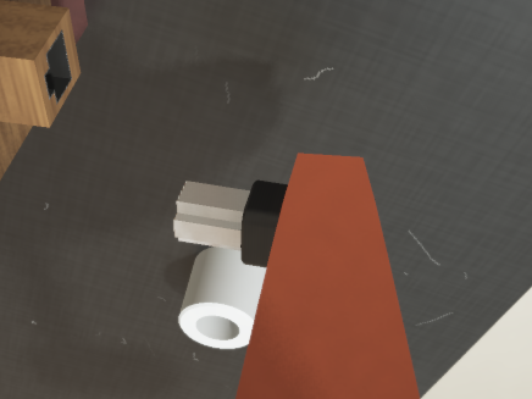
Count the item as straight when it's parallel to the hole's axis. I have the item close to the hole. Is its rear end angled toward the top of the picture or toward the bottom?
Bottom
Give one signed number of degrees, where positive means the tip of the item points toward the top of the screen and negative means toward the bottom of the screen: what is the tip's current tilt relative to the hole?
2
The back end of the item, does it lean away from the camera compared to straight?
No
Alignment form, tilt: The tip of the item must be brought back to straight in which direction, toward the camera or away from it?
The tip must be brought back 3° toward the camera.
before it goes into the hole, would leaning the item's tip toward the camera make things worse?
no
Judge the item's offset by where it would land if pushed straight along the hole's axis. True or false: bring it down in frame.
False
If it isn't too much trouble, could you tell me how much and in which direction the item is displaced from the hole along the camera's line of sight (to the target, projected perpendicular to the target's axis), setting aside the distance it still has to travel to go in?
26.4 mm away from the camera
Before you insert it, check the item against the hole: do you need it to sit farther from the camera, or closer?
Closer
